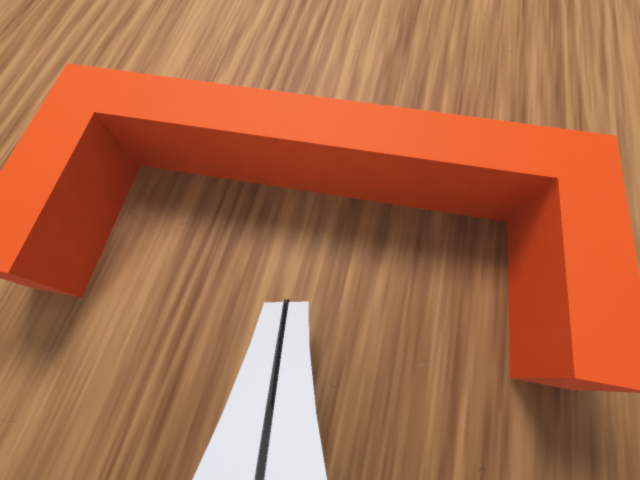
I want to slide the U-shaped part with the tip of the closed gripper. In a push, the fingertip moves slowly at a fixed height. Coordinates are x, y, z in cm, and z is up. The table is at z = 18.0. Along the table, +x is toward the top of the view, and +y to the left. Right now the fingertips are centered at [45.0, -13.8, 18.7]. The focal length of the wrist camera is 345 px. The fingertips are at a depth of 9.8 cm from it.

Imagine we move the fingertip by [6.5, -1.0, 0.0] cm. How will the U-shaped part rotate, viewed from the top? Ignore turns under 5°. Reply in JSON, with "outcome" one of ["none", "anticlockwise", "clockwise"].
{"outcome": "none"}
